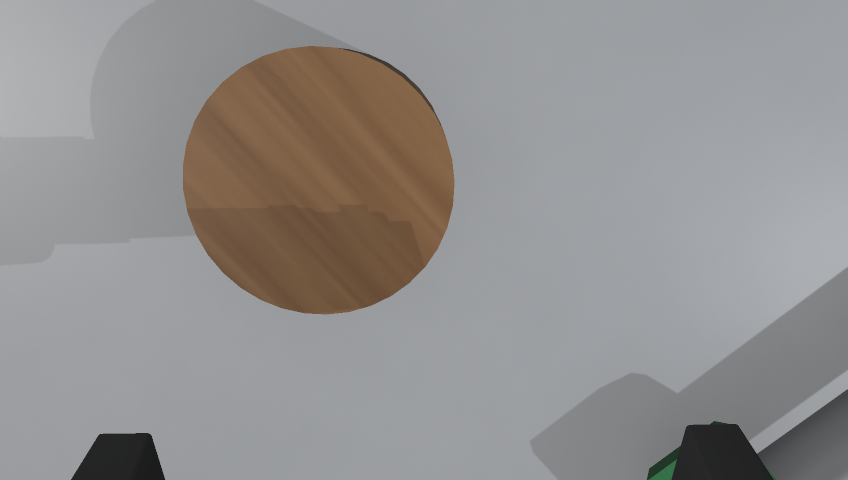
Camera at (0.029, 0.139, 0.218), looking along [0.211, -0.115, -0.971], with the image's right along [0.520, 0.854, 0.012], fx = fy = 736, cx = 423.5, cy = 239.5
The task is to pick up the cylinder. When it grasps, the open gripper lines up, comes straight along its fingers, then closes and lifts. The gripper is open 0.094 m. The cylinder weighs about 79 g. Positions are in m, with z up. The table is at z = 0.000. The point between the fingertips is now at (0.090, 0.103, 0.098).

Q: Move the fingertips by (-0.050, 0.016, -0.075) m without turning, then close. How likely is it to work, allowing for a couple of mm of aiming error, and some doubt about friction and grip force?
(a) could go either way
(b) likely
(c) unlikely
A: a

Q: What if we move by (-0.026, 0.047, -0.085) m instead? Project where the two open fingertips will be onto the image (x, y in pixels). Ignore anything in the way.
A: (345, 148) and (682, 144)
